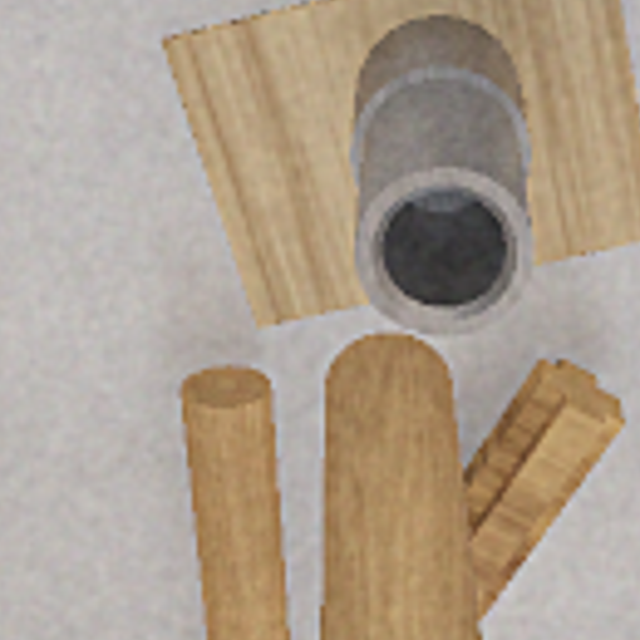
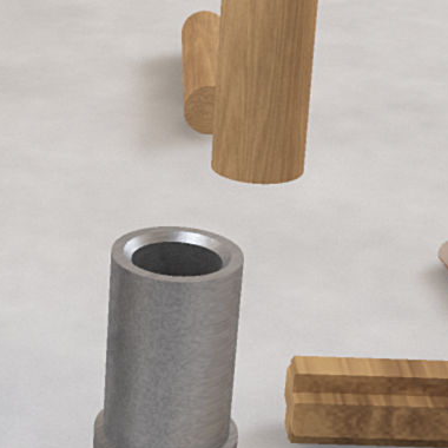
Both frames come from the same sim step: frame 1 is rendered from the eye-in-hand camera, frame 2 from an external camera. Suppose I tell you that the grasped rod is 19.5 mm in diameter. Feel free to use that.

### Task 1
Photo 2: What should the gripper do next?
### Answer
Tilt the grasped rod's tail end 2.1 degrees closer to the camera, pivoting on its leading end. Move the grasped rod 15.6 mm left. Then guide it straight in.
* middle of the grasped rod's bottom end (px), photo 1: (388, 389)
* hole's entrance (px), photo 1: (444, 255)
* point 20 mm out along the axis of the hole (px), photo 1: (446, 309)
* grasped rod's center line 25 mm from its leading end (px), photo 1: (393, 475)
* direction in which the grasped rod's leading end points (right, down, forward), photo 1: [-0.05, -0.58, 0.81]
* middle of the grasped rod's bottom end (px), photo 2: (257, 168)
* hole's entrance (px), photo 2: (177, 253)
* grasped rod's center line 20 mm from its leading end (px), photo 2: (264, 76)
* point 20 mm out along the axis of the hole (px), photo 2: (183, 167)
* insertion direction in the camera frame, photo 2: [-0.05, 0.90, 0.43]
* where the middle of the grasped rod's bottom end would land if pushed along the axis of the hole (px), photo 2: (249, 258)
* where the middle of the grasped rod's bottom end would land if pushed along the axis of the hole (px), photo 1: (390, 328)
